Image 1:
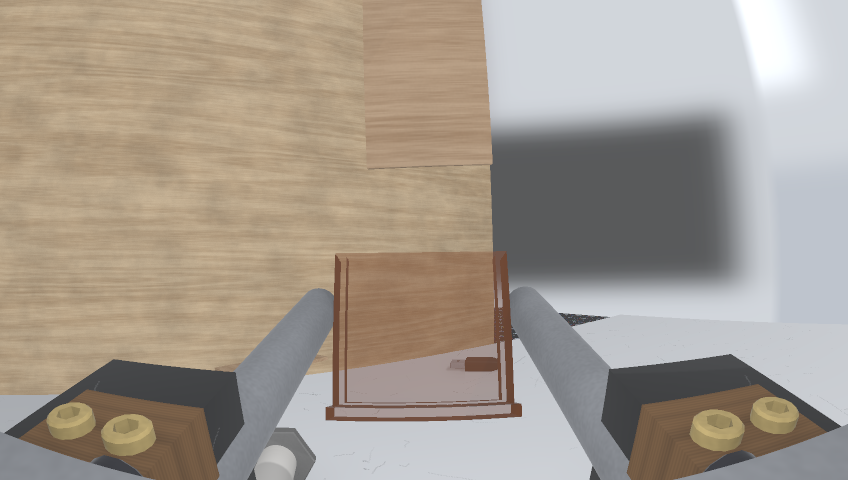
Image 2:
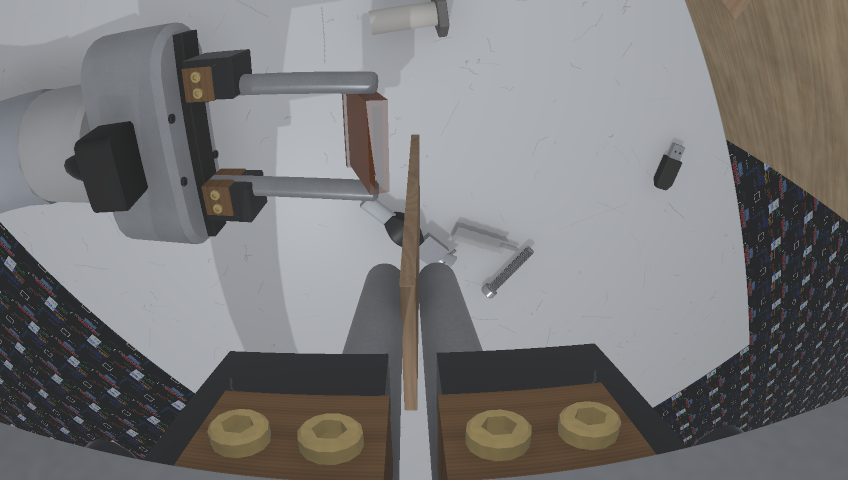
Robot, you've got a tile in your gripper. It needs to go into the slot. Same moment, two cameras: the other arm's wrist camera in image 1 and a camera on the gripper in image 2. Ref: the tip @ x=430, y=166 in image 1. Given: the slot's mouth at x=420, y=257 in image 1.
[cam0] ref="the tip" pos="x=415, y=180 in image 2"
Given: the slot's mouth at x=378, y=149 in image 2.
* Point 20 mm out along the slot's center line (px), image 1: x=419, y=189
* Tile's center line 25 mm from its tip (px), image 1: x=426, y=87
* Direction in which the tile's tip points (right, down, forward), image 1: [0.04, 1.00, 0.08]
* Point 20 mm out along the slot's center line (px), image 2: x=392, y=165
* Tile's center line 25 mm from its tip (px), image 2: x=414, y=208
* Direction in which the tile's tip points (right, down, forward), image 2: [0.01, -0.52, 0.86]
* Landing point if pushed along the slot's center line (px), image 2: x=391, y=154
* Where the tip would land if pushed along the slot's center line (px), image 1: x=432, y=262

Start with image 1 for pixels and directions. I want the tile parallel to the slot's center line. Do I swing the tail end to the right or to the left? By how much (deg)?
1 deg right

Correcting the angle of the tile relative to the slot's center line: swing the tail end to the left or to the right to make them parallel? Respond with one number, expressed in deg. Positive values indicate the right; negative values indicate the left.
1

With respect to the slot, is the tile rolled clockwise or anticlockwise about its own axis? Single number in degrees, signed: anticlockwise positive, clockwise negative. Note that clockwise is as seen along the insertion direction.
1

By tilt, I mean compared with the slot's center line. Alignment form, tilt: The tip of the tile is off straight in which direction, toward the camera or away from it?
The tip is off straight by 22° away from the camera.

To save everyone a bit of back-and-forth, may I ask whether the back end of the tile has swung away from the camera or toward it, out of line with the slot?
Toward

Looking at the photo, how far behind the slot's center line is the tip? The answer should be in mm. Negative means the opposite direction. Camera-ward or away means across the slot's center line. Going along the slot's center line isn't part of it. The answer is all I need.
6

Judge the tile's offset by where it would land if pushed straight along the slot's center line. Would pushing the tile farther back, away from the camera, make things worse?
Yes
